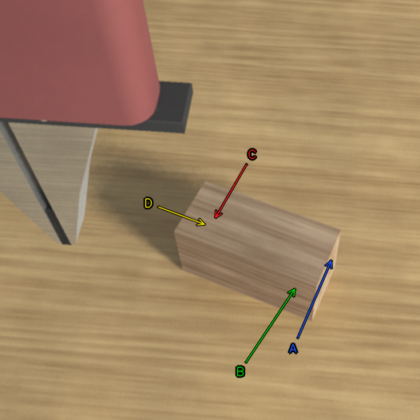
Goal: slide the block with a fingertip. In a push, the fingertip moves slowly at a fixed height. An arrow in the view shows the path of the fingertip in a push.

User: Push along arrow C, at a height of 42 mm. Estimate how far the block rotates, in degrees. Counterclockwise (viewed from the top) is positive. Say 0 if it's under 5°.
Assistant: 27
